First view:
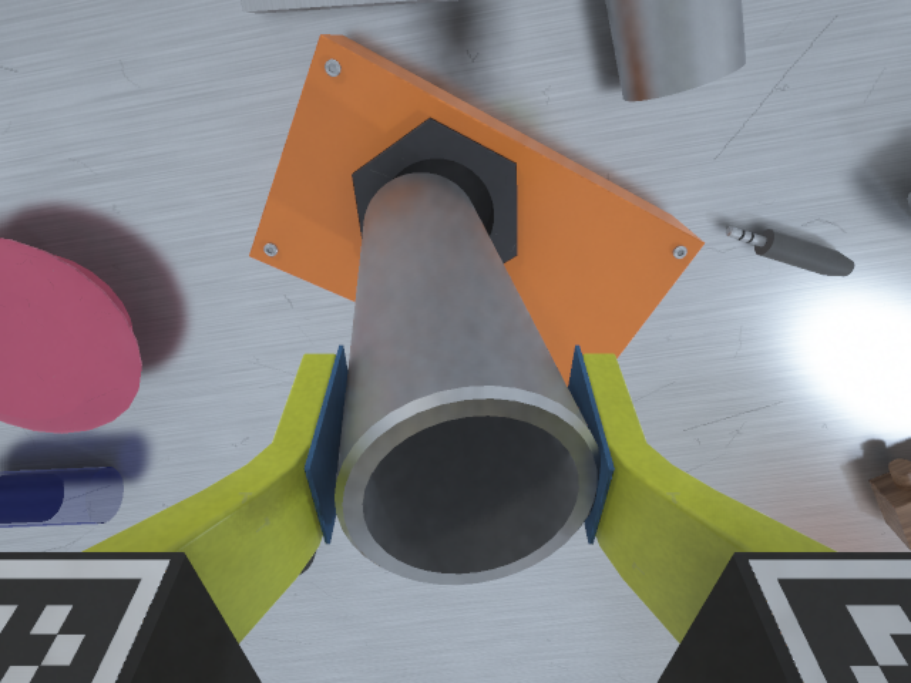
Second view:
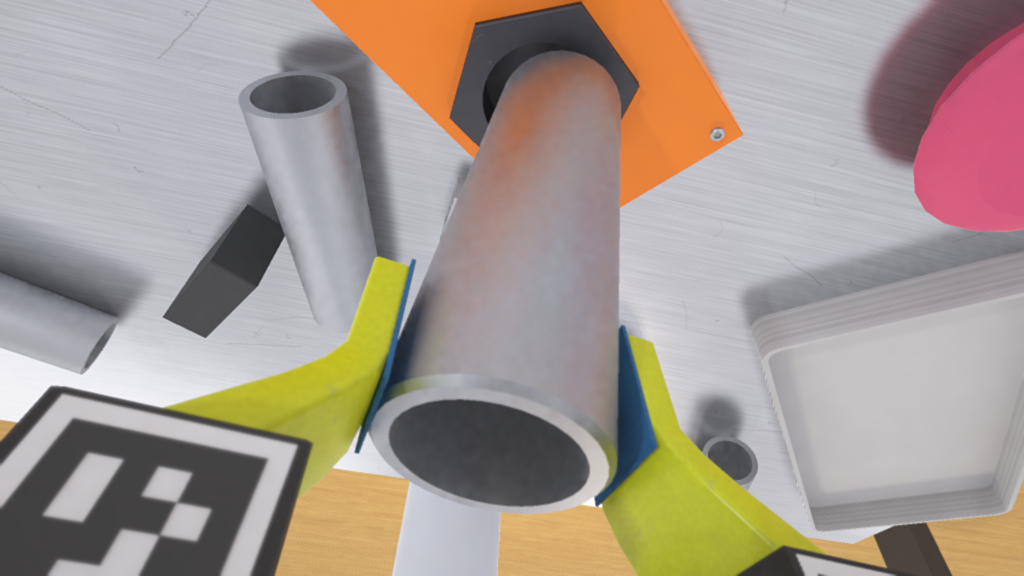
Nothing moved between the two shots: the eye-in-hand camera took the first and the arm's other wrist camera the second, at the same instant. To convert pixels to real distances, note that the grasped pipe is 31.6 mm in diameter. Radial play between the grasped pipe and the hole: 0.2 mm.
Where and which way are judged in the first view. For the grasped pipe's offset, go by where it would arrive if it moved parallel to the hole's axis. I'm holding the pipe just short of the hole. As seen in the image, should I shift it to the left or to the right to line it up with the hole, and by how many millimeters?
To the right, 3.9 mm

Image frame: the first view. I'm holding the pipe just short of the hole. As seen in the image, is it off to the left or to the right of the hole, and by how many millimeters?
To the left, 3.9 mm

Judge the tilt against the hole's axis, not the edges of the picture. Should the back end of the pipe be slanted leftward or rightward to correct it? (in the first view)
It should be slanted leftward.

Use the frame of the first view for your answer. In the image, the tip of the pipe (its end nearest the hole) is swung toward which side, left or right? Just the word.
left

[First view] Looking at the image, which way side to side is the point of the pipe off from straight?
Left

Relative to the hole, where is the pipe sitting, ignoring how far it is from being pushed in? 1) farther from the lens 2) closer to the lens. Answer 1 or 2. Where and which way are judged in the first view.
1
